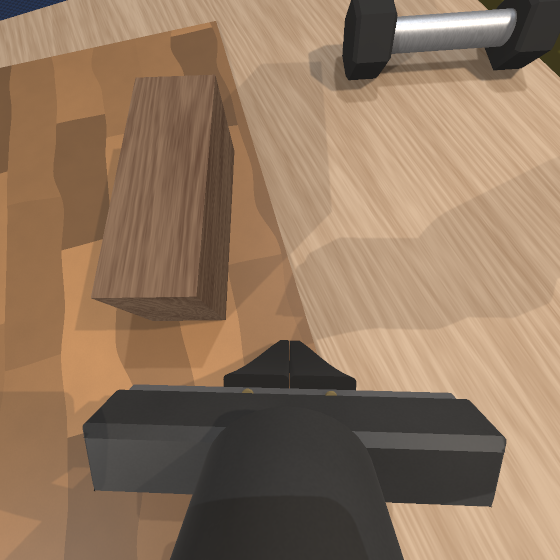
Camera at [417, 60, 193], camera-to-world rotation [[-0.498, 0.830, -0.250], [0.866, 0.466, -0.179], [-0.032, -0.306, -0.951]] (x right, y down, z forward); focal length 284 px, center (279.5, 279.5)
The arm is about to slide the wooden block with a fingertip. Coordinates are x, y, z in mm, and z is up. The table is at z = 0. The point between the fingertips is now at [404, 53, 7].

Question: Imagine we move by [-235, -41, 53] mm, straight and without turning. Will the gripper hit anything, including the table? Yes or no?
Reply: No
